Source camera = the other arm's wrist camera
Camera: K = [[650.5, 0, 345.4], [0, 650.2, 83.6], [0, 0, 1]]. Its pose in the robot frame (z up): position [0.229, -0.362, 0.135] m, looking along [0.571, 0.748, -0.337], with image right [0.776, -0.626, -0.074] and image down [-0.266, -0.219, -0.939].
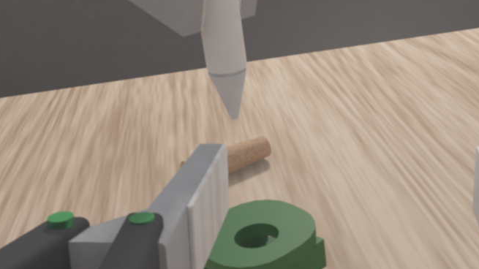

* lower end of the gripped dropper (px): (234, 118)
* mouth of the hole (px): (256, 235)
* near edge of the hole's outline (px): (258, 247)
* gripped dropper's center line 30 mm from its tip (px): (220, 21)
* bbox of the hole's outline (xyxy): [234, 223, 278, 248]
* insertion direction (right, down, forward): [0.07, 0.94, 0.34]
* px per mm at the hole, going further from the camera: 1.7
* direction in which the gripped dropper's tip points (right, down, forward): [0.07, 0.92, 0.38]
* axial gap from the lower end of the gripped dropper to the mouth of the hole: 42.2 mm
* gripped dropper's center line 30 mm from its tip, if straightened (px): (220, 20)
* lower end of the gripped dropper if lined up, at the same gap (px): (239, 114)
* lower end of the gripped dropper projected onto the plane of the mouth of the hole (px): (252, 239)
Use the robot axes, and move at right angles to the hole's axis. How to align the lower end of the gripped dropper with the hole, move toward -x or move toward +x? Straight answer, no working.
+x
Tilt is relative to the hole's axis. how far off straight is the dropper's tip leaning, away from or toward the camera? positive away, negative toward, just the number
+3°
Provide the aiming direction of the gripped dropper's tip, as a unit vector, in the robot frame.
[0.03, 0.04, -1.00]
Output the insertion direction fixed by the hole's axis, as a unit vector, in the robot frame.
[0.00, 0.00, -1.00]
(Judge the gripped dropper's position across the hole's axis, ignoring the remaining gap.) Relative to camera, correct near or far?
Far
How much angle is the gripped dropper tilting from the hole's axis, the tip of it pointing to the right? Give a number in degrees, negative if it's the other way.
0
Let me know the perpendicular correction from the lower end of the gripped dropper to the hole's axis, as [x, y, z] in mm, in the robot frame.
[2.3, 1.0, 0.0]
